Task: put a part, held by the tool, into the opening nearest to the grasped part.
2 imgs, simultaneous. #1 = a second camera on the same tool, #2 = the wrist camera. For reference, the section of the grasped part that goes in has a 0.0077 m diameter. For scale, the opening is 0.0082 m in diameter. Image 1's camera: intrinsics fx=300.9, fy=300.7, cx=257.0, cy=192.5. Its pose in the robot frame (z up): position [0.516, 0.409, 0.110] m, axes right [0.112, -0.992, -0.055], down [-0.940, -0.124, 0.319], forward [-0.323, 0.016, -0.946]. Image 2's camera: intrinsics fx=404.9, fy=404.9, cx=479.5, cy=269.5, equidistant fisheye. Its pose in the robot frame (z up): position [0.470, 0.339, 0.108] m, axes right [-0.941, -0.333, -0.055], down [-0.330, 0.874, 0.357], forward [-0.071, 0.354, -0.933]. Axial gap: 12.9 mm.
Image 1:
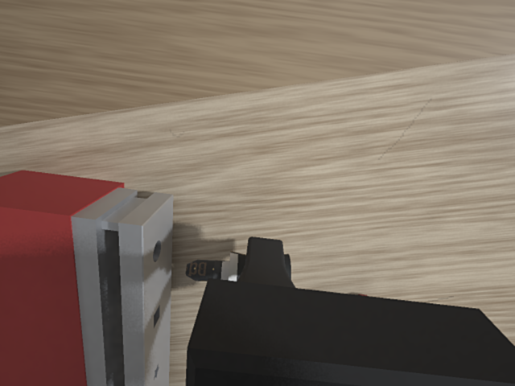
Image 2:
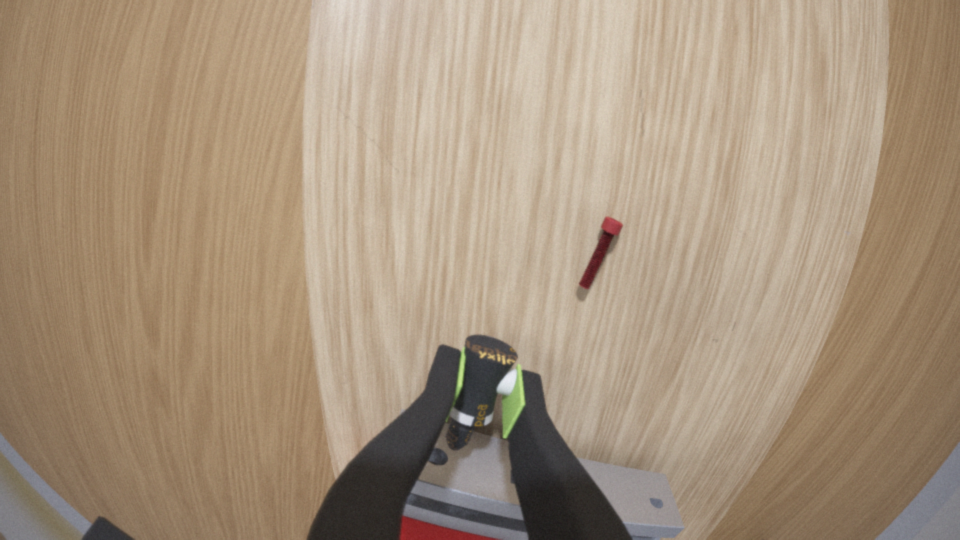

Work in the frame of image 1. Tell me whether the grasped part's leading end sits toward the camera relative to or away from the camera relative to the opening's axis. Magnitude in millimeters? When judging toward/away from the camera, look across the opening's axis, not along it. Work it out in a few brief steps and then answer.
Image 1: tip at (186, 269), opening at (157, 251)
Image 2: tip at (454, 446), opening at (436, 456)
Let g be the gap along the axis, d the offset away from image 1's camera, and s the offset downward in image 1
s ≈ 5.3 mm
In image 1 it looks 11.4 mm out along the axis: 0.95 g + 0.3 d - 0.01 s = 11.4
In image 2 it looks 5.3 mm out along the axis: 0.68 g + 0.67 d - 0.3 s = 5.3
Solving: g = 13.0 mm, d = -2.9 mm
Final answer: Toward, 2.9 mm
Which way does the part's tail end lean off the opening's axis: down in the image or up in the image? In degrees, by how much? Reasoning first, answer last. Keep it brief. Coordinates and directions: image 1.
Tip at (186, 269)
10 mm back along its center line: (214, 271)
If it were straight, that would be at (213, 273)
The difference has a component of 2.2 px up in the image
At about 2.84 px/mm, that's 2.2 / 2.84 = 0.8 mm
Its tail end leans asin(0.8 / 10) = 5° that way, so its tip points down in the image
Final answer: Up, 5°
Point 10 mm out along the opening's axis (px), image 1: (183, 254)
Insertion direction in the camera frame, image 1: [-0.99, -0.12, 0.02]
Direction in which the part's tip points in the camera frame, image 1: [-1.00, -0.06, -0.06]
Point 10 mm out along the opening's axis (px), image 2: (444, 438)
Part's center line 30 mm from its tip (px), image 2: (483, 369)
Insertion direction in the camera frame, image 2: [-0.33, 0.87, 0.35]
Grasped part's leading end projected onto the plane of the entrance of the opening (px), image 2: (442, 469)
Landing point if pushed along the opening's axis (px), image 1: (151, 265)
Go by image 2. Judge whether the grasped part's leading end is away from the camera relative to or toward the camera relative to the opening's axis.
Toward
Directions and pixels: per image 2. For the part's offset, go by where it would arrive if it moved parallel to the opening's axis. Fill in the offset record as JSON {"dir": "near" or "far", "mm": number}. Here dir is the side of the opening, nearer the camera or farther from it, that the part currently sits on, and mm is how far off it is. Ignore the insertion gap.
{"dir": "near", "mm": 4.6}
